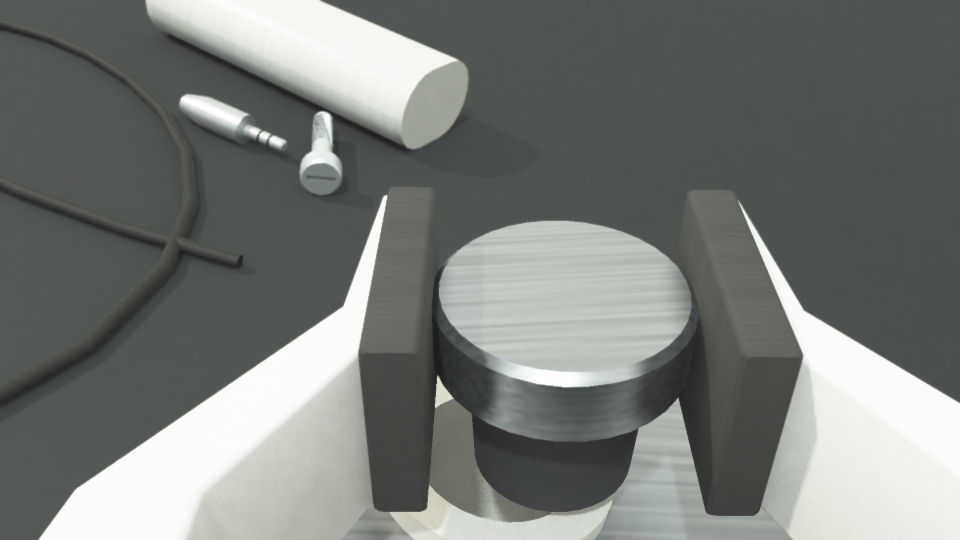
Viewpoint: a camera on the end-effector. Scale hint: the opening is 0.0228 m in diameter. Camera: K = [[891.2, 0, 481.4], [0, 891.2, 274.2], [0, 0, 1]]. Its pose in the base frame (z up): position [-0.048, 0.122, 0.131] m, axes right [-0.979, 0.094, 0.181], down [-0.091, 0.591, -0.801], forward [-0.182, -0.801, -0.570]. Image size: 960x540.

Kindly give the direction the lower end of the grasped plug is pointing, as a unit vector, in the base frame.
[-0.18, 0.01, -0.98]
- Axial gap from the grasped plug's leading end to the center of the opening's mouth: 2 mm
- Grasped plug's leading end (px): (552, 449)

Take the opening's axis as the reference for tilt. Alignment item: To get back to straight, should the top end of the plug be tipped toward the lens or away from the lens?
The top end should be tipped 3° away from the lens.

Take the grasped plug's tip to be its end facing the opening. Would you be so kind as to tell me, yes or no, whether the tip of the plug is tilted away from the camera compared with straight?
Yes
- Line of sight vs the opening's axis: 44°
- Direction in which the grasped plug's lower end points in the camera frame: [0.00, 0.81, 0.59]
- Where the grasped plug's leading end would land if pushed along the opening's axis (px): (549, 459)

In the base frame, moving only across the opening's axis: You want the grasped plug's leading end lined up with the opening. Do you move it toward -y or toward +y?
-y
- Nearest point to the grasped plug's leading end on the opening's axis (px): (500, 443)

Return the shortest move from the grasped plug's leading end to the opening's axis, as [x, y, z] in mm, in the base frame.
[7.0, -0.6, 0.0]

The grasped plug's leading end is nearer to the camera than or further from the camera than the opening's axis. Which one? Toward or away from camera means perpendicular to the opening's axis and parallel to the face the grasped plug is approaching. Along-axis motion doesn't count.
Further

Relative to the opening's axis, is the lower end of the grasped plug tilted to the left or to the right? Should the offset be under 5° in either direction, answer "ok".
Right
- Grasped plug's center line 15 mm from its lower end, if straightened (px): (579, 367)
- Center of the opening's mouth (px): (498, 453)
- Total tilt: 10°
